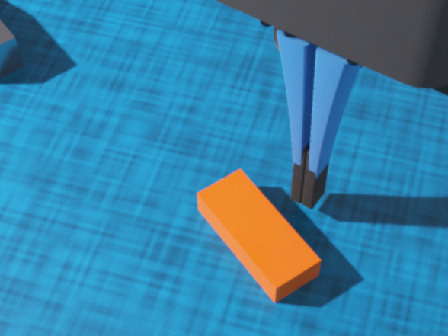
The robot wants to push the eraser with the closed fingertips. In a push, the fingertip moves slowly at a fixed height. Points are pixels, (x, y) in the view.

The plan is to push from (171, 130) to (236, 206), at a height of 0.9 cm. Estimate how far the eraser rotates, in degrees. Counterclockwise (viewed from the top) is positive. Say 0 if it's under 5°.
0
